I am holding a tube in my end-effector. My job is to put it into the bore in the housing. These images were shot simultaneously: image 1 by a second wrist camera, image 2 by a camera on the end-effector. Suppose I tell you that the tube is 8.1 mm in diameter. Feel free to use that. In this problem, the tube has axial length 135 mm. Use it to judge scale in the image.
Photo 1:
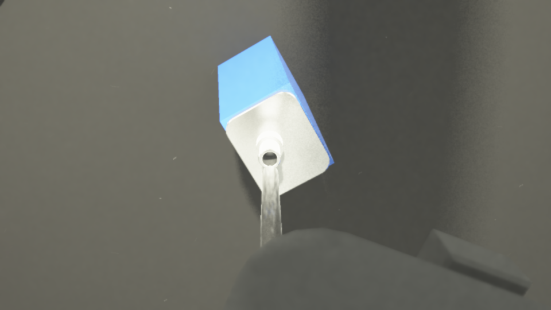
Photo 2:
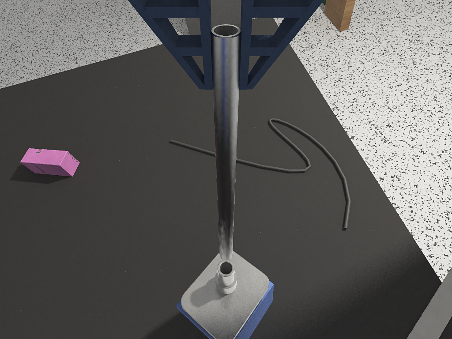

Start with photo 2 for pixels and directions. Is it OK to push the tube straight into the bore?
Yes. It's lined up and straight, so slide it straight in.
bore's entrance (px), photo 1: (269, 159)
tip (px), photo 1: (270, 173)
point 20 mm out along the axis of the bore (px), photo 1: (270, 172)
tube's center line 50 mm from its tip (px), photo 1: (270, 217)
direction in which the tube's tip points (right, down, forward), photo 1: [-0.02, -0.32, 0.95]
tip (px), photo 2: (225, 254)
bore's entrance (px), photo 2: (226, 267)
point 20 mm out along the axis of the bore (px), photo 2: (226, 255)
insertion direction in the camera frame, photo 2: [0.00, 0.66, 0.76]
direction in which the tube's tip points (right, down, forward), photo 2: [0.00, 0.66, 0.75]
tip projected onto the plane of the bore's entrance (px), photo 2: (226, 267)
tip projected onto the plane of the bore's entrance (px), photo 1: (269, 159)
